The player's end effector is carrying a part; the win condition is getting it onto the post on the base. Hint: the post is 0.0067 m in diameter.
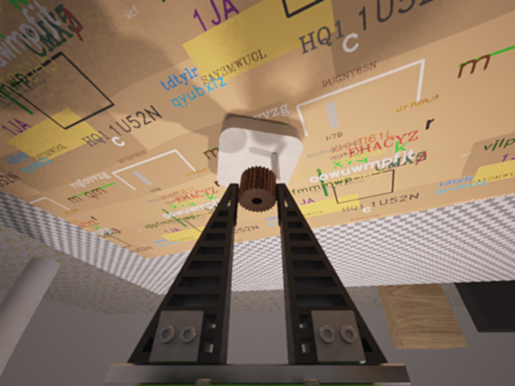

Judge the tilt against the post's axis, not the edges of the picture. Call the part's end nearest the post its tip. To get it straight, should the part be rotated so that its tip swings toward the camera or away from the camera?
Toward the camera

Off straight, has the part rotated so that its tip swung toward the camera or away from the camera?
Away from the camera

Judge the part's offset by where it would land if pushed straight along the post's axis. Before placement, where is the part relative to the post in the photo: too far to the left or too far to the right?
It's too far to the left.

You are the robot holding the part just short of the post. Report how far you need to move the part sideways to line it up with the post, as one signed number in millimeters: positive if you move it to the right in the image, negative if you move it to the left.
+12 mm

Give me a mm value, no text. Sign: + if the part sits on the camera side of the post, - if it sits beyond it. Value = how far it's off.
7

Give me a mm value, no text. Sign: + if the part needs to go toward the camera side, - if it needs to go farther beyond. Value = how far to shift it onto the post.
-7

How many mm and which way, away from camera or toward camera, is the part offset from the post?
7 mm toward the camera.
